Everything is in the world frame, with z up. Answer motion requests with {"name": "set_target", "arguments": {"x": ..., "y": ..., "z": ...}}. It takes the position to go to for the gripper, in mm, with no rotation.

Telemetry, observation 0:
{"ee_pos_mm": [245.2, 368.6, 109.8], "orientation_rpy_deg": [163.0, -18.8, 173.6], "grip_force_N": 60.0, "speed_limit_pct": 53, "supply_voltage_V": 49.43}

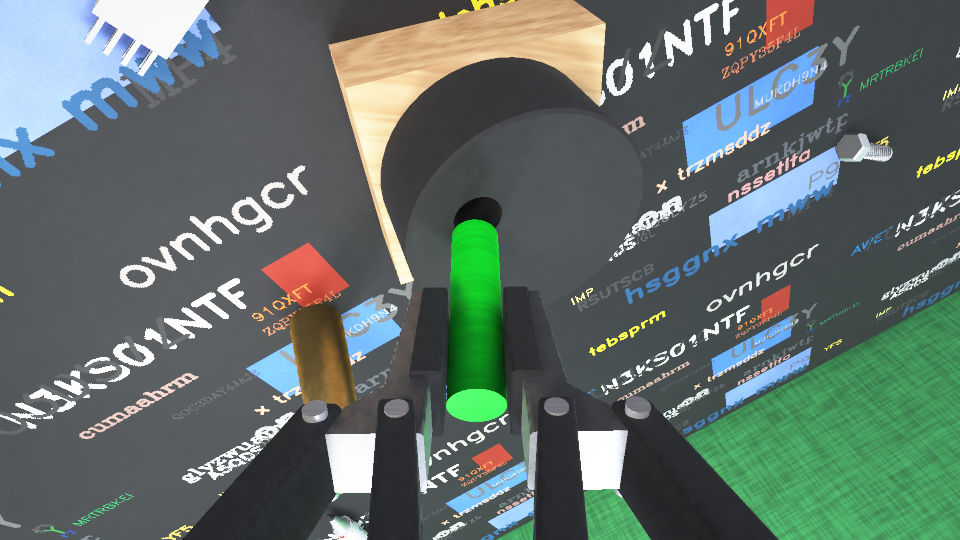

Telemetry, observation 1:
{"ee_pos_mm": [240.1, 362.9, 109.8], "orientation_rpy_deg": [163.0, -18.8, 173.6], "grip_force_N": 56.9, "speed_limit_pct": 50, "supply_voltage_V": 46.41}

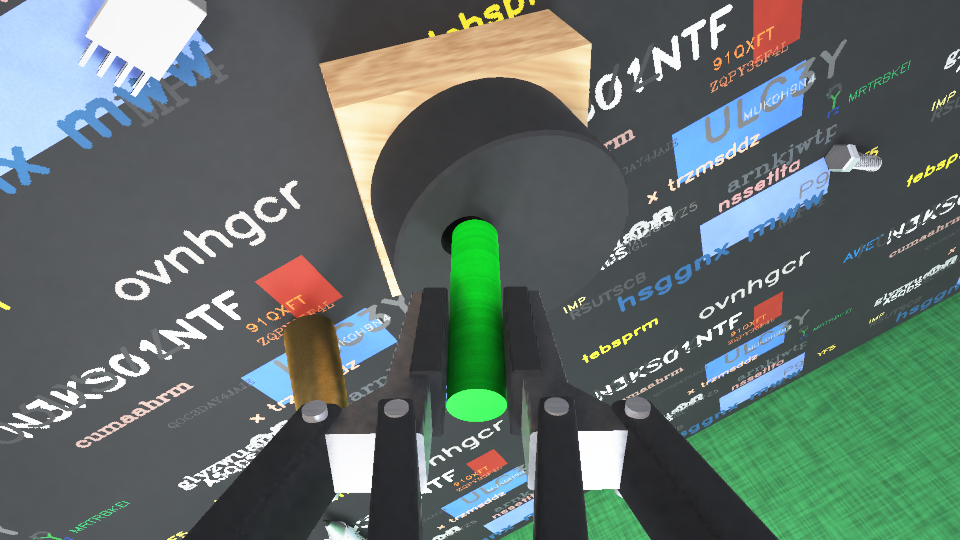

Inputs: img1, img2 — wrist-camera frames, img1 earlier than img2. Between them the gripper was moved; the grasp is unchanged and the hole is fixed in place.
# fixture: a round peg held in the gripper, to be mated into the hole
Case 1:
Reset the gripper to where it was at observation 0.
{"name": "set_target", "arguments": {"x": 245.2, "y": 368.6, "z": 109.8}}
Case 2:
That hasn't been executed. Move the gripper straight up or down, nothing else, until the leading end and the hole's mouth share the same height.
{"name": "set_target", "arguments": {"x": 240.1, "y": 362.9, "z": 107.3}}
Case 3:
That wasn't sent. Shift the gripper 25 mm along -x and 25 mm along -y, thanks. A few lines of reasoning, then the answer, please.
Now at [240.1, 362.9, 109.8]
Move by [-25.0, -25.0, 0.0]
x: 240.1 - 25.0 = 215.1
y: 362.9 - 25.0 = 337.9
z: 109.8 + 0.0 = 109.8
So: {"name": "set_target", "arguments": {"x": 215.1, "y": 337.9, "z": 109.8}}
